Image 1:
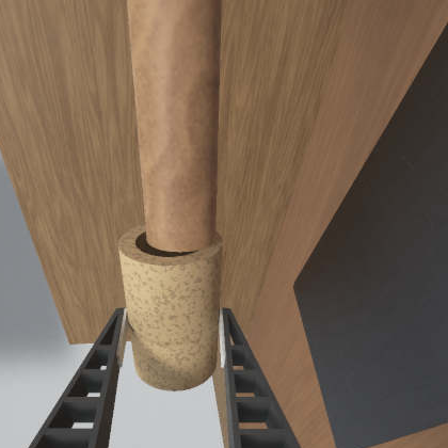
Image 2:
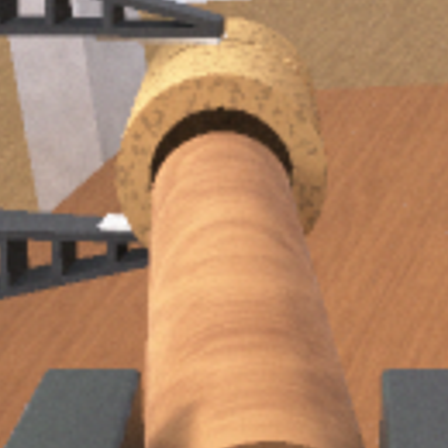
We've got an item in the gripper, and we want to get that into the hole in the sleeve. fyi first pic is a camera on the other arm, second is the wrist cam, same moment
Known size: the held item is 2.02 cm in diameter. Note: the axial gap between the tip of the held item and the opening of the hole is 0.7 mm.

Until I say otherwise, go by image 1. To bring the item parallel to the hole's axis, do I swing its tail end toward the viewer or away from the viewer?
toward
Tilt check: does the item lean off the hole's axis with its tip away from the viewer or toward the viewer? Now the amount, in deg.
3° toward
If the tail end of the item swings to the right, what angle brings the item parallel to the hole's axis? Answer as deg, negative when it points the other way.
0
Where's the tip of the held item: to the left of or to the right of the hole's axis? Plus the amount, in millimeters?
3 mm right
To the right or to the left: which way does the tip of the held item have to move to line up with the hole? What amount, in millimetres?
3 mm left
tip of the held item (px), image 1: (181, 238)
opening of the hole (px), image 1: (170, 240)
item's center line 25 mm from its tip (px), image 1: (178, 145)
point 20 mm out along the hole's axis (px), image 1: (167, 169)
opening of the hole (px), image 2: (221, 178)
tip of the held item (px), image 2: (221, 200)
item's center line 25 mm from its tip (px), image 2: (228, 252)
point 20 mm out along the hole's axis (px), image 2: (217, 217)
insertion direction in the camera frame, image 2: [-0.04, -0.36, 0.93]
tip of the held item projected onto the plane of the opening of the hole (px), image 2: (221, 199)
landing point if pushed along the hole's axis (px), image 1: (181, 240)
